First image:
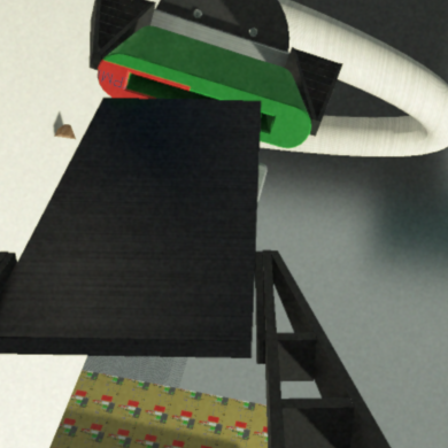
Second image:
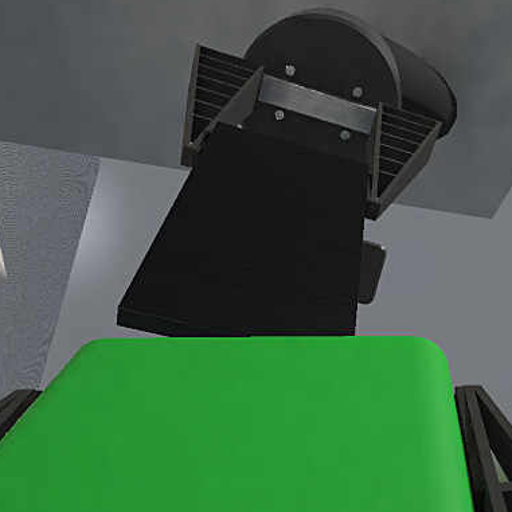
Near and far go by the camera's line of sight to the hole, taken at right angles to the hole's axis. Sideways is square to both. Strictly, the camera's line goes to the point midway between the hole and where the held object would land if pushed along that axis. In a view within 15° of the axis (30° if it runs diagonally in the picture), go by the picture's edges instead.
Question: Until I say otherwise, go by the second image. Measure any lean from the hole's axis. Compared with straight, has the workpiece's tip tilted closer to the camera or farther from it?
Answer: Farther from the camera.
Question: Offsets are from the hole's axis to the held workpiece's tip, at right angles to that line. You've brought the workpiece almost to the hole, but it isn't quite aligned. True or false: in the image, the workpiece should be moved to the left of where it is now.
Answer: False
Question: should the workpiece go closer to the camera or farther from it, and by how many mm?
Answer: closer to the camera, 2.4 mm
